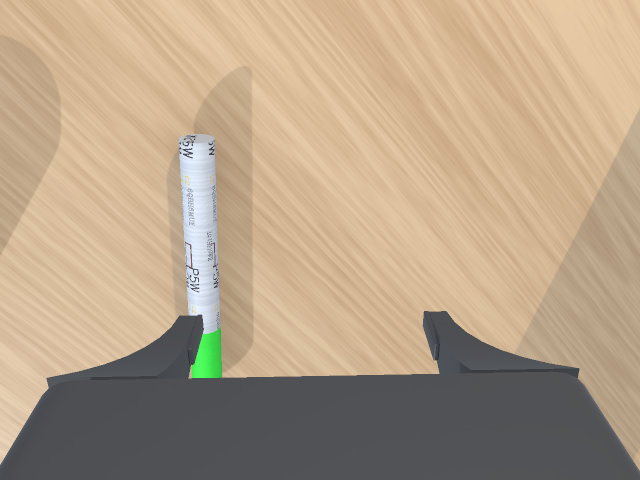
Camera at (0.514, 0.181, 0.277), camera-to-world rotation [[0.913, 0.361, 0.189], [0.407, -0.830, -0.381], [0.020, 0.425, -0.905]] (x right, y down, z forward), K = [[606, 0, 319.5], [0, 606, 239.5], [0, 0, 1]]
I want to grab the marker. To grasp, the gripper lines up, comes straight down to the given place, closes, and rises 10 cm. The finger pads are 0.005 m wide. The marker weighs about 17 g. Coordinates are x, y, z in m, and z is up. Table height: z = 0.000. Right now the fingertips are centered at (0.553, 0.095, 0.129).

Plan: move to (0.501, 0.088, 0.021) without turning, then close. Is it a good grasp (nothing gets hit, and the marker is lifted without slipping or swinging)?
No
